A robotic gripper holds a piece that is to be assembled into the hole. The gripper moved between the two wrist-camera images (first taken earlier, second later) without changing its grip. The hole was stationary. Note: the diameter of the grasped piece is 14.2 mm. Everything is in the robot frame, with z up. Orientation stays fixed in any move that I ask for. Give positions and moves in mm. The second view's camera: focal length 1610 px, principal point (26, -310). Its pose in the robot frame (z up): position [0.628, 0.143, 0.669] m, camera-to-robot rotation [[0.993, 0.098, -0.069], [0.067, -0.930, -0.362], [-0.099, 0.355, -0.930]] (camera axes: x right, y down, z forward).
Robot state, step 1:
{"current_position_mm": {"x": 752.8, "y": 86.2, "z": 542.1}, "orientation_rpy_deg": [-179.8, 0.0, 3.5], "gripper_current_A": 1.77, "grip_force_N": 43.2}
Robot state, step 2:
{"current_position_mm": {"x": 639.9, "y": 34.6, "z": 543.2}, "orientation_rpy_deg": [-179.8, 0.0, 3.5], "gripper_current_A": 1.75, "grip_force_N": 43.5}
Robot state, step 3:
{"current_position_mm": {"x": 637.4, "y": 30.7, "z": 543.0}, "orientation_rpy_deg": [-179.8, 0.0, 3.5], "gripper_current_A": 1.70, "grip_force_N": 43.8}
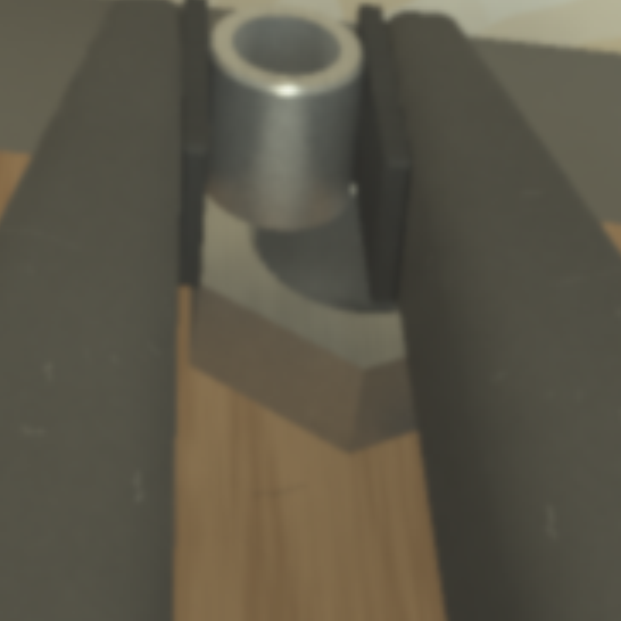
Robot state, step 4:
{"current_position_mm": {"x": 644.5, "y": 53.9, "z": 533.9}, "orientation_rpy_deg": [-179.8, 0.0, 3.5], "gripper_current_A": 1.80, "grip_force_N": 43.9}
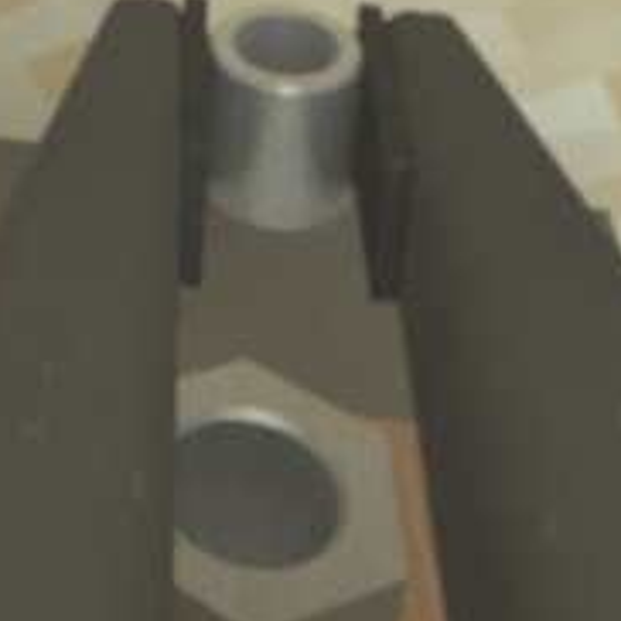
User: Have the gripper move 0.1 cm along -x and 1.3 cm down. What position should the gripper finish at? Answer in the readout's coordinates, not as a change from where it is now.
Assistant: {"x": 643.5, "y": 53.9, "z": 520.9}
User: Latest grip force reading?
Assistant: 43.9 N
